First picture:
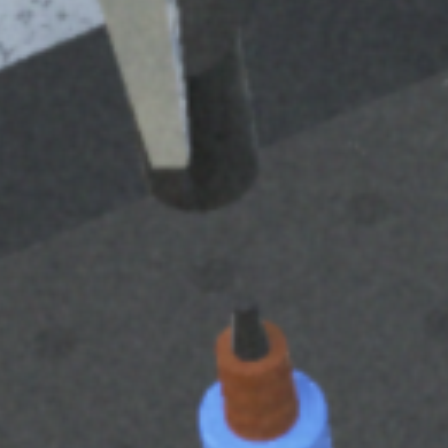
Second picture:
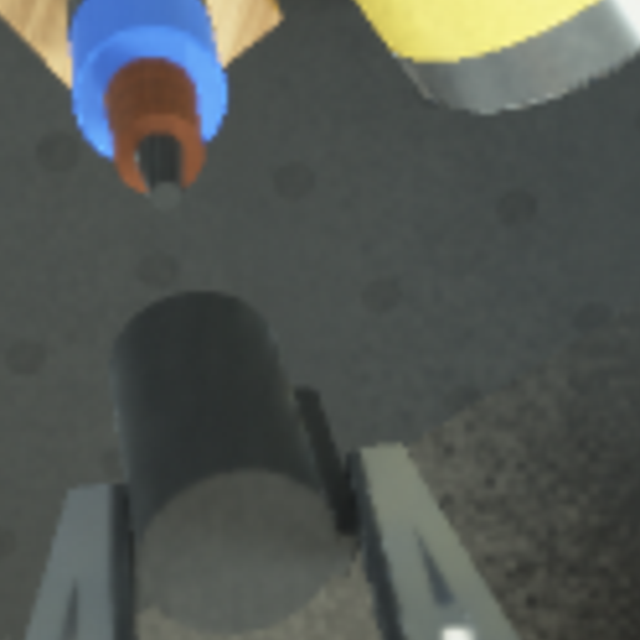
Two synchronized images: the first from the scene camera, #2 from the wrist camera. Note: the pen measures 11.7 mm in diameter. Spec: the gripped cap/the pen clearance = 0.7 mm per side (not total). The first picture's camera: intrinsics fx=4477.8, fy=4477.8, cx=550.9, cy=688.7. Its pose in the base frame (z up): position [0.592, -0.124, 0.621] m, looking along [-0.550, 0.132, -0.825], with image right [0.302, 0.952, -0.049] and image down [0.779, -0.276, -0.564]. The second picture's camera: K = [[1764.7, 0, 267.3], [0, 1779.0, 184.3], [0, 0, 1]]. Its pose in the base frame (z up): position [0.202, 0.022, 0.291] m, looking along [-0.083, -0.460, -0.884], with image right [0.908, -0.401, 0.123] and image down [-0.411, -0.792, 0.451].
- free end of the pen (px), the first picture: [243, 302]
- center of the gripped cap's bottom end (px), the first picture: [201, 166]
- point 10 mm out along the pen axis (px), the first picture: [236, 258]
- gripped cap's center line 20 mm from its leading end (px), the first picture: [184, 74]
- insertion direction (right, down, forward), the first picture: [0.05, 0.56, 0.82]
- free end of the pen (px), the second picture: [166, 196]
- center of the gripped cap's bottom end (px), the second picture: [193, 364]
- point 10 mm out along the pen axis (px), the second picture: [172, 239]
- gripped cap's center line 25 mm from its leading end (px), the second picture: [231, 523]
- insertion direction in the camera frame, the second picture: [-0.12, -0.45, 0.88]
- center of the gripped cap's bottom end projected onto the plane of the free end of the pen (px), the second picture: [170, 217]
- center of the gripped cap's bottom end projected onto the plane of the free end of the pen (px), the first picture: [224, 303]

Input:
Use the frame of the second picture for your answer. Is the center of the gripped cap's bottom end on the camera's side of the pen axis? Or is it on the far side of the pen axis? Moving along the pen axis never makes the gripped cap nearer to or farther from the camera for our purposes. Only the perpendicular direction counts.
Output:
far side

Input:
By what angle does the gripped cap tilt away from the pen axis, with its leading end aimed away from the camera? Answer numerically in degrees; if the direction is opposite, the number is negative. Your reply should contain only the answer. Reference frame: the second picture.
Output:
0
